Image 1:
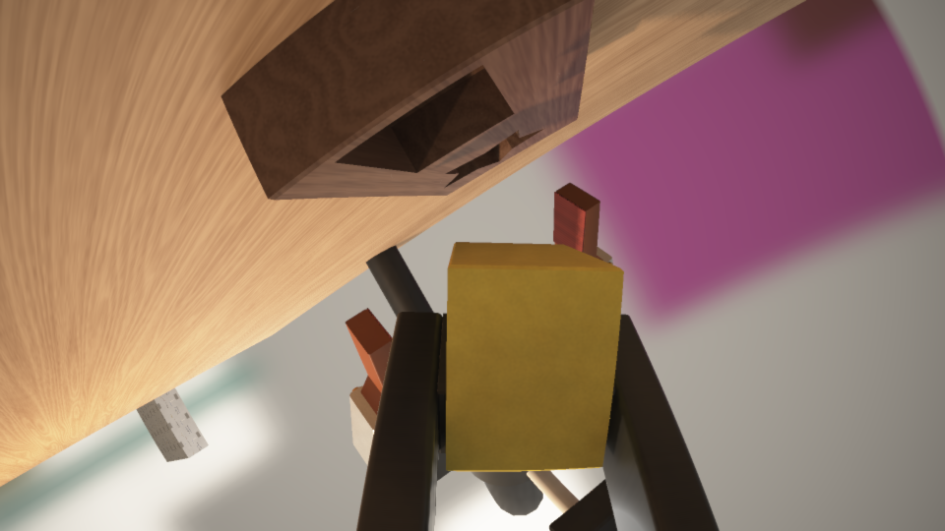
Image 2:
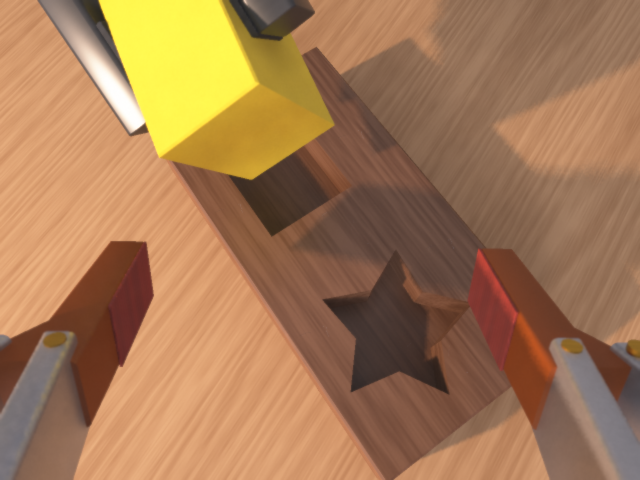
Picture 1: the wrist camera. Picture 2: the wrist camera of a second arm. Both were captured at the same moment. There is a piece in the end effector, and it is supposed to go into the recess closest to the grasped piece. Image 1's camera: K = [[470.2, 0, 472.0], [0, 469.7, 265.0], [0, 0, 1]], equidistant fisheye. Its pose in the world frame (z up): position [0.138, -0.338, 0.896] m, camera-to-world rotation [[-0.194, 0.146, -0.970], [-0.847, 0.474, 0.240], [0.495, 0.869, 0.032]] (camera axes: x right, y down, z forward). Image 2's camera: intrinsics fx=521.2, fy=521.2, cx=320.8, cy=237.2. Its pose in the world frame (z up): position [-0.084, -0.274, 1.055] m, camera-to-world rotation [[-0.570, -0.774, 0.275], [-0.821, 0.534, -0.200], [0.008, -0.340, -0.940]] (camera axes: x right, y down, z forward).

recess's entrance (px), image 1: [441, 131]
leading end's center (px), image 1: [521, 251]
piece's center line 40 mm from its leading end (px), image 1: [514, 397]
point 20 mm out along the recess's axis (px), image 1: [477, 194]
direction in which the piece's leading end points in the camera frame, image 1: [0.02, -0.99, -0.13]
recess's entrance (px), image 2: [271, 155]
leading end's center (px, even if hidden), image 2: [260, 83]
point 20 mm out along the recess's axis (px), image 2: [266, 129]
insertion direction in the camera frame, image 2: [-0.01, 0.34, 0.94]
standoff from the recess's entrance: 38.9 mm
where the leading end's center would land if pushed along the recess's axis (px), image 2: [270, 141]
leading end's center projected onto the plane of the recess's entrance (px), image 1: [446, 122]
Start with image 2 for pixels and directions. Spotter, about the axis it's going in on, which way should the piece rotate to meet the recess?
Counterclockwise
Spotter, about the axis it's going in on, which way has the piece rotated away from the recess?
Clockwise
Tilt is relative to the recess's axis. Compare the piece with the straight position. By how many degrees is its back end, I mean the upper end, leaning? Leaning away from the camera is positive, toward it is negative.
-13°
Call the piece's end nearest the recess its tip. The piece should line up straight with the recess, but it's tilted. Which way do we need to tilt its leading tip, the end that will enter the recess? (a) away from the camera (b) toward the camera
b
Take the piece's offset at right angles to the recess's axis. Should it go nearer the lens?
Yes
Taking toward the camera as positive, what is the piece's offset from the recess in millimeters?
-6.7 mm
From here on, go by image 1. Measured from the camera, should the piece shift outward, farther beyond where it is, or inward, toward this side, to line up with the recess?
Outward
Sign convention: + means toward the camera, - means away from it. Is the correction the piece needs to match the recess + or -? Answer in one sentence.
The correction is -.
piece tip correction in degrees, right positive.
-31
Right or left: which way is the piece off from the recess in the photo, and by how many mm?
Right, 2.4 mm
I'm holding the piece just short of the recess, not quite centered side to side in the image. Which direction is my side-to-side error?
Rightward.
